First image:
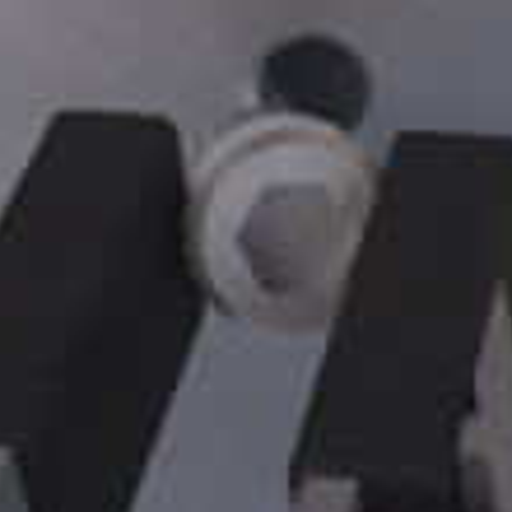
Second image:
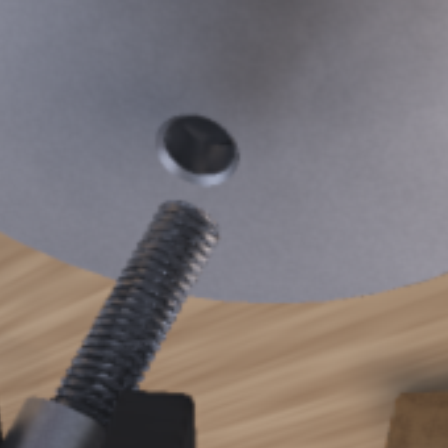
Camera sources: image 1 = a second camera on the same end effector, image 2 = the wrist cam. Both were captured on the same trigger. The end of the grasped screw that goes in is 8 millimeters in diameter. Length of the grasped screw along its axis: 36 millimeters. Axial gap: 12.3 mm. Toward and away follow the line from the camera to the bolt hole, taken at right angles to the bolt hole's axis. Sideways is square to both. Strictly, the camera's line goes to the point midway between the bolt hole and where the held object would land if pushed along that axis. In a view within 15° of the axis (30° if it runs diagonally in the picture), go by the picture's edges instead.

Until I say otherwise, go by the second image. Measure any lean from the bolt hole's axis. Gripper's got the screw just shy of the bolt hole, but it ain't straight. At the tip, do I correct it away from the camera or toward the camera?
Away

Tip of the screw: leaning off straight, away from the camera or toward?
Toward

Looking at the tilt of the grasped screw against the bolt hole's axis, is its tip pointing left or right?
right
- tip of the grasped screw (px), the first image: (254, 158)
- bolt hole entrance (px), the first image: (312, 97)
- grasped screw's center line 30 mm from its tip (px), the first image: (288, 223)
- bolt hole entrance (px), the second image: (197, 150)
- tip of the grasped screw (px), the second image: (191, 219)
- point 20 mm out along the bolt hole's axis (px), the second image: (143, 258)
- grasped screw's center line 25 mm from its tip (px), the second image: (88, 406)
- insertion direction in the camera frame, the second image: [0.20, -0.74, 0.64]
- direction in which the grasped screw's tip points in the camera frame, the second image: [0.38, -0.85, 0.37]
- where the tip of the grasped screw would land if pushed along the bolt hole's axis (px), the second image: (221, 155)
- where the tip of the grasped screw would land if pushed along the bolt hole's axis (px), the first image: (272, 93)
